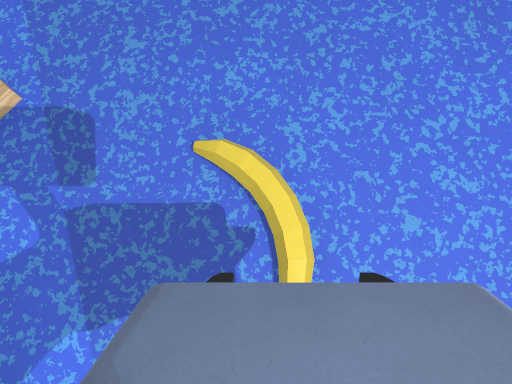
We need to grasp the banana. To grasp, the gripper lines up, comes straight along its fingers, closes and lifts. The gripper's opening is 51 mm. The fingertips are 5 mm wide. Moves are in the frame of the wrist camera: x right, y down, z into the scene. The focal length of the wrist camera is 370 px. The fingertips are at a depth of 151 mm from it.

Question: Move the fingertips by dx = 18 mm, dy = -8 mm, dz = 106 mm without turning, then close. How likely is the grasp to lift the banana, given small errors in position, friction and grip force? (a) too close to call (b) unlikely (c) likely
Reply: a

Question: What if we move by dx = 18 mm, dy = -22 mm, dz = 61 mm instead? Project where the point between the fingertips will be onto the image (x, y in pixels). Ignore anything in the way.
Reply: [316, 214]

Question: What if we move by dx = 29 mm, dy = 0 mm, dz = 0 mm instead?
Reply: [366, 278]

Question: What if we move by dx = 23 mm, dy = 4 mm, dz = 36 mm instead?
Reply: [333, 269]

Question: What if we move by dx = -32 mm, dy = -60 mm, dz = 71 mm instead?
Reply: [229, 150]

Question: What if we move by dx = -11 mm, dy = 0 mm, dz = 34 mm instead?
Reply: [267, 262]

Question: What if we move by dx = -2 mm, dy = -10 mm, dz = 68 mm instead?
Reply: [279, 234]

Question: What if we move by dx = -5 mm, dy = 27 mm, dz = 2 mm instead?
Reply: [284, 341]
